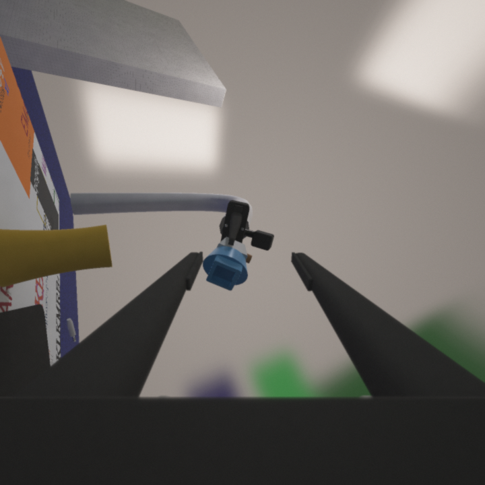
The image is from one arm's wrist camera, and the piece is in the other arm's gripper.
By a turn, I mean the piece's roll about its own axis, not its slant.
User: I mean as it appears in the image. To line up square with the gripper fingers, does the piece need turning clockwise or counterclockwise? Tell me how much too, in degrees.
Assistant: Counterclockwise, 12°
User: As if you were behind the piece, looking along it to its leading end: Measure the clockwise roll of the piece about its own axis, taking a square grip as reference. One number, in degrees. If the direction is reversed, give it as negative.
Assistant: -12
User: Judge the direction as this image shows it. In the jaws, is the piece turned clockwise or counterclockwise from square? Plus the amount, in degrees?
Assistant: Clockwise, 12°
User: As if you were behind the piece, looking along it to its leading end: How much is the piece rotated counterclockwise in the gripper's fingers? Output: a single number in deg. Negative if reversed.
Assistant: +12
